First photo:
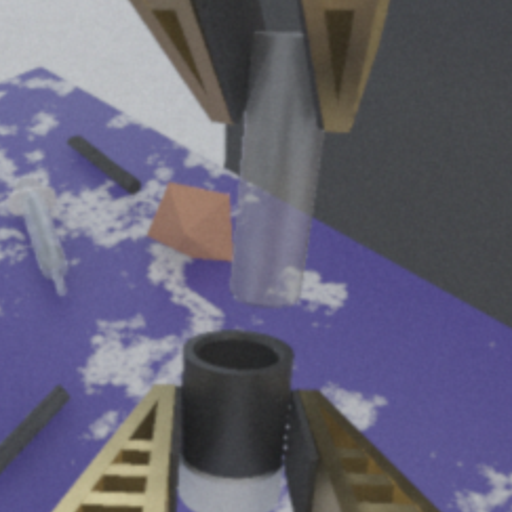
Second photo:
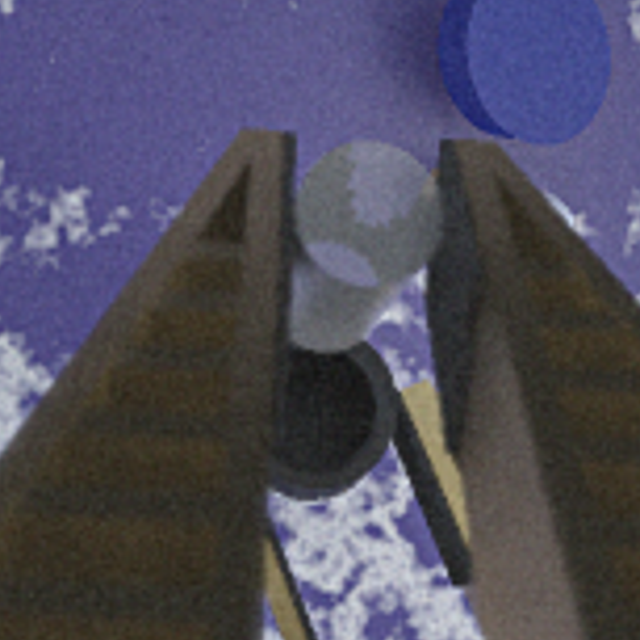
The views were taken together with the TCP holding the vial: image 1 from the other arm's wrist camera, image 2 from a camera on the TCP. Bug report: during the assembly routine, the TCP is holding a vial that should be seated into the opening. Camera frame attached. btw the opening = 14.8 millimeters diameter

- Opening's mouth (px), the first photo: (238, 350)
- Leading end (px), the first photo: (264, 296)
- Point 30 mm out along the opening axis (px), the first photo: (249, 181)
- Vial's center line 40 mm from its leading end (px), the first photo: (291, 67)
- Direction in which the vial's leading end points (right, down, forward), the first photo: [-0.04, 0.87, 0.49]
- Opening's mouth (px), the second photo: (316, 404)
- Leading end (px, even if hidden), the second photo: (324, 298)
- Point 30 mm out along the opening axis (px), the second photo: (329, 366)
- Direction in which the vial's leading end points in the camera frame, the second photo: [-0.04, 0.25, 0.97]
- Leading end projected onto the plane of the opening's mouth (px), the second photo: (322, 308)
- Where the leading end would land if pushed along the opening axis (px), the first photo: (262, 329)

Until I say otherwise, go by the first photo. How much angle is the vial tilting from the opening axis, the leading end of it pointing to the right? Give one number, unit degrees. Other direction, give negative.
-2

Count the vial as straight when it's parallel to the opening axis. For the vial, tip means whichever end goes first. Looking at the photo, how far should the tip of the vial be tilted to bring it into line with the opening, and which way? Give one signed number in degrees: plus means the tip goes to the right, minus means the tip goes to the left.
2°

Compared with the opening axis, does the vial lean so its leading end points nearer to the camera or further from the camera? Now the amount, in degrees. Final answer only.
Further, 3°

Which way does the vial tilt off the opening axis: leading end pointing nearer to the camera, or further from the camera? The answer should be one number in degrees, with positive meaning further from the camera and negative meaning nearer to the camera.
3

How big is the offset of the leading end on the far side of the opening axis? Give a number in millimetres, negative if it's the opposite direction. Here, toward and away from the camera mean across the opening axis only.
11.2

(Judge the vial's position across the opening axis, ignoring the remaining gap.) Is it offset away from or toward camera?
Away

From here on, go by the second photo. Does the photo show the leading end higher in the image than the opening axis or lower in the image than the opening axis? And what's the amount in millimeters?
Higher, 11.9 mm
